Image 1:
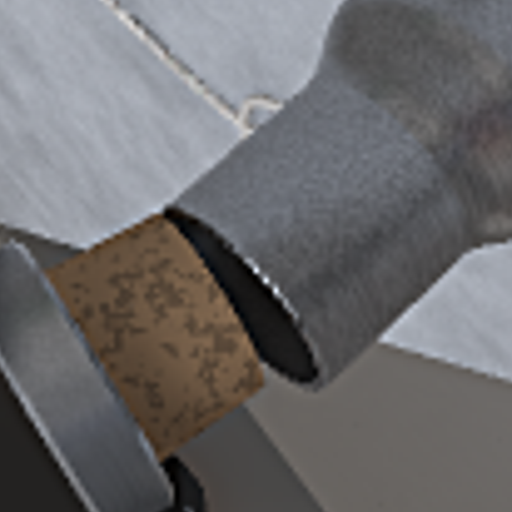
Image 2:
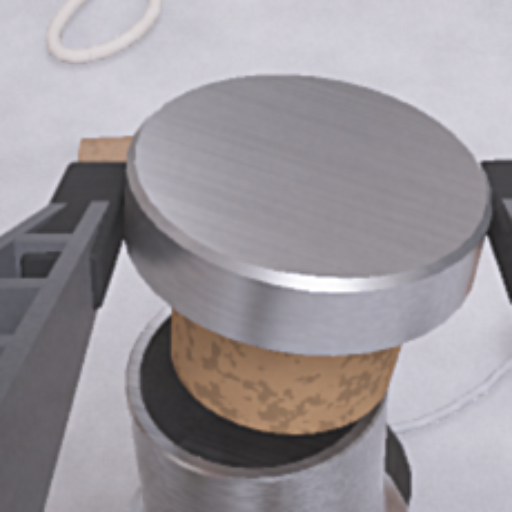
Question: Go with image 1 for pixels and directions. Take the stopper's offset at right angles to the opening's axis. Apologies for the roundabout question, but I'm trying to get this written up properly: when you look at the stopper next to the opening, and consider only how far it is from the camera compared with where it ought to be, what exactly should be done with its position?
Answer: Move it farther from the camera
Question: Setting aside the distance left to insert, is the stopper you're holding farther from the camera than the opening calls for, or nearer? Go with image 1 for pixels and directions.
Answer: Nearer
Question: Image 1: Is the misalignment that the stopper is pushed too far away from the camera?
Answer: No
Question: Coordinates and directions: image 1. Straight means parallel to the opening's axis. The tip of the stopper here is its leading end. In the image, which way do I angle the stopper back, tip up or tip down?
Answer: Tip up
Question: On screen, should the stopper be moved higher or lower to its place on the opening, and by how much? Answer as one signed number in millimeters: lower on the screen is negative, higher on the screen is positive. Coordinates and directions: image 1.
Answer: -3.4 mm
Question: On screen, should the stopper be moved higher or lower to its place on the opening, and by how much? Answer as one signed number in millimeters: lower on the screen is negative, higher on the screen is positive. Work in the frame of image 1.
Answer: -3.4 mm
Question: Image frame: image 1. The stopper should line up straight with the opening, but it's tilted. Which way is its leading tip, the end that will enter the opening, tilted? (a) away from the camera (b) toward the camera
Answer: b
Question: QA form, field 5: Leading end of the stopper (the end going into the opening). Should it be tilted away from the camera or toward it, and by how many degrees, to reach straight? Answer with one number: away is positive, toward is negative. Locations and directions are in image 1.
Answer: 4°
